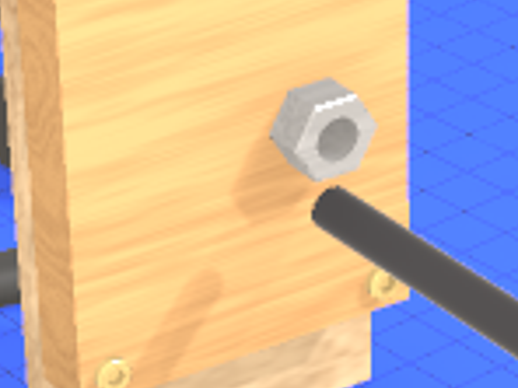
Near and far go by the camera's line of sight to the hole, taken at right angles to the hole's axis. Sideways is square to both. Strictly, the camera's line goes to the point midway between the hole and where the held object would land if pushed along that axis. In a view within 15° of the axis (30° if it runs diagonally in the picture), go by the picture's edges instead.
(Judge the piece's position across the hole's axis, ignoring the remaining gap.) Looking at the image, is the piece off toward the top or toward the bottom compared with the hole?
It's off toward the bottom of the image.
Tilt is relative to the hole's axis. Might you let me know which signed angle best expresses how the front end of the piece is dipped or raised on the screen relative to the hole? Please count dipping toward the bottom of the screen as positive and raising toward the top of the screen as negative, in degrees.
+2°
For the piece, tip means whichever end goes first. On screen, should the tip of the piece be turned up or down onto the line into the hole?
up
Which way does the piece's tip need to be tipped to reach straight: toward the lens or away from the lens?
Away from the lens, by 2°.
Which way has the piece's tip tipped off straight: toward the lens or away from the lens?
Toward the lens, by 2°.
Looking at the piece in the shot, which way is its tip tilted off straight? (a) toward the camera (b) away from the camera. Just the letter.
a
